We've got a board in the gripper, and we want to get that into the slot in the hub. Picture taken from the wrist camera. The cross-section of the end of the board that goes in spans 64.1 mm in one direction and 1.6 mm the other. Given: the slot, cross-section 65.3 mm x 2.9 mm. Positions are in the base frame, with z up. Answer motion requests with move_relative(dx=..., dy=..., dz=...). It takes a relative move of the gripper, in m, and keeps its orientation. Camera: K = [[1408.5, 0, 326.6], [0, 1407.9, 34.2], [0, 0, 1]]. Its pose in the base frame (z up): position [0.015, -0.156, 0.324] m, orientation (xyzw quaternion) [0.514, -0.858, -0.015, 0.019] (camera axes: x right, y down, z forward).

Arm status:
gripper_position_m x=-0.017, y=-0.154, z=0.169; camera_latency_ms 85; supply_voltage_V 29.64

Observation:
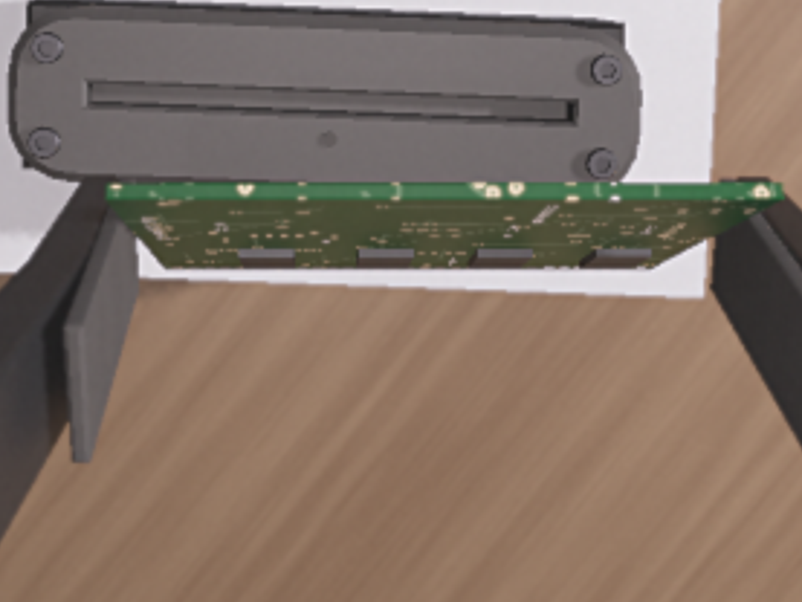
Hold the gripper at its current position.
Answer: move_relative(dx=0.000, dy=0.000, dz=0.000)
